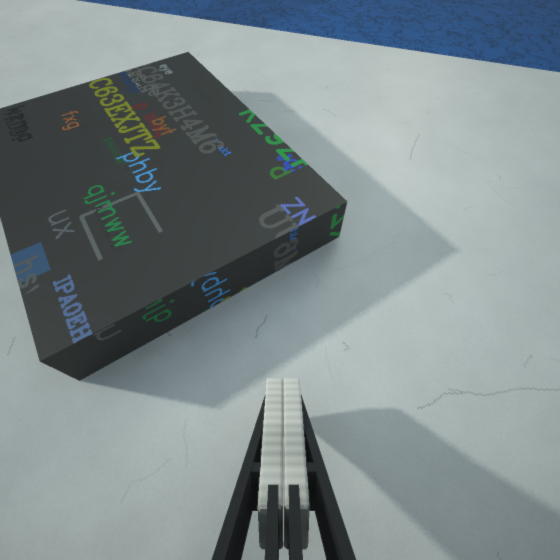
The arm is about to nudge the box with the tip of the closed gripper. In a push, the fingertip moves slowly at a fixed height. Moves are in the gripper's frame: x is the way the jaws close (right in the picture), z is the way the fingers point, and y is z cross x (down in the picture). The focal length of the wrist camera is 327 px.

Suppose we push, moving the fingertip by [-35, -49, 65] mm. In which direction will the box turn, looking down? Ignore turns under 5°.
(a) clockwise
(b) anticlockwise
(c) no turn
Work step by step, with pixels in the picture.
The push goes from [283, 394] to [204, 204].
In the picture, it goes mostly up.
The center of mass is at [147, 174].
The push's line passes right of the center of mass.
Pushing up, right of the center of mass, turns it counterclockwise.
Answer: b

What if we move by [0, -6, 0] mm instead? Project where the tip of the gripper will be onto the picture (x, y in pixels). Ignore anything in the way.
[283, 379]

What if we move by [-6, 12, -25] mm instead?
[260, 500]

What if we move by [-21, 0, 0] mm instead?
[216, 394]

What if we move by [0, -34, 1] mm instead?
[281, 292]
